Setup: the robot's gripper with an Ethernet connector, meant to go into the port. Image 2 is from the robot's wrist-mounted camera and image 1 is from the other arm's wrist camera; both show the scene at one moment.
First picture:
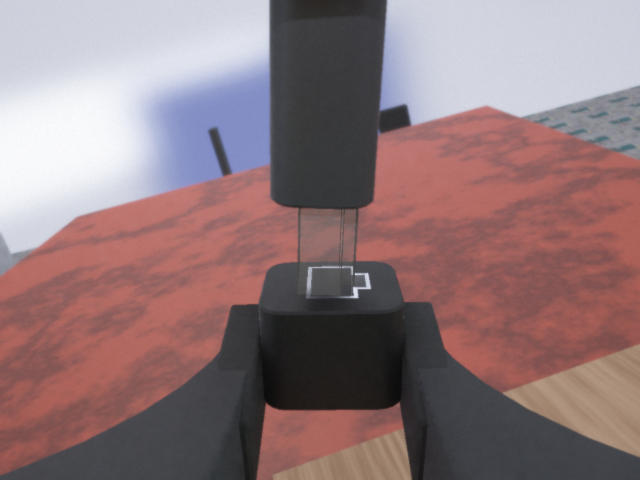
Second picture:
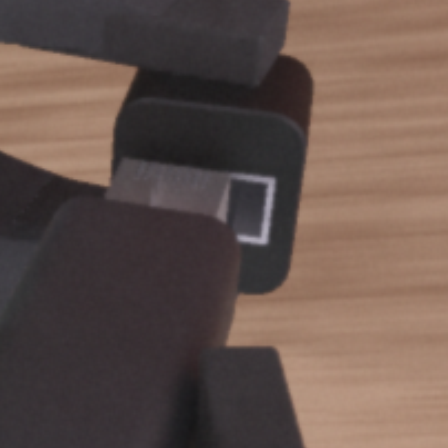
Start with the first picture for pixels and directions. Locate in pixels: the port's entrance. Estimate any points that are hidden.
[331, 281]

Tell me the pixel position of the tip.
[319, 279]

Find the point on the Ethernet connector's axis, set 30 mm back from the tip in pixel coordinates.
[325, 87]

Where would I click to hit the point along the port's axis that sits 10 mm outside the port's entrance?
[330, 224]

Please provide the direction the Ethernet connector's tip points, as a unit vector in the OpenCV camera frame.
[-0.03, 0.92, 0.39]

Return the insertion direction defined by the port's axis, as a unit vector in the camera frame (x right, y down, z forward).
[0.02, 0.94, 0.34]

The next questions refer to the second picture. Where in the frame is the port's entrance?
[210, 203]

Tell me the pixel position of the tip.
[175, 191]

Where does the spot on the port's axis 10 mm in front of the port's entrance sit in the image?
[199, 248]

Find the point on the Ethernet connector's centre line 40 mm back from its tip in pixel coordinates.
[79, 428]

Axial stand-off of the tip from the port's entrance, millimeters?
2.1 mm

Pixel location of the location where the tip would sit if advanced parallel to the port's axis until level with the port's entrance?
[177, 182]

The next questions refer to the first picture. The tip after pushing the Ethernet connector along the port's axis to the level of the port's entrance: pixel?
[319, 291]

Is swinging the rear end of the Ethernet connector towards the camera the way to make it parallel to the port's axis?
No

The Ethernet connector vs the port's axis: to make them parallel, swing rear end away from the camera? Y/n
Yes

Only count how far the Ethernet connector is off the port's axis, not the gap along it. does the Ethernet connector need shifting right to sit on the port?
yes

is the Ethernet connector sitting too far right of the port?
no

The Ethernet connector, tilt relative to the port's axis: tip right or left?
Left

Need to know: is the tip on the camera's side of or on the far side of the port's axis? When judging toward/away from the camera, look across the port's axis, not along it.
Camera's side

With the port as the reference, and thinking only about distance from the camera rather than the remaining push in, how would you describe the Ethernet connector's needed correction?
Further from the camera

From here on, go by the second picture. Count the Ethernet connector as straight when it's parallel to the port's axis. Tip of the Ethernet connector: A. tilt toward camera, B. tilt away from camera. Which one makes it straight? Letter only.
B

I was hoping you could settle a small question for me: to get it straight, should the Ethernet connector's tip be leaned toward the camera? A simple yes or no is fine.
No
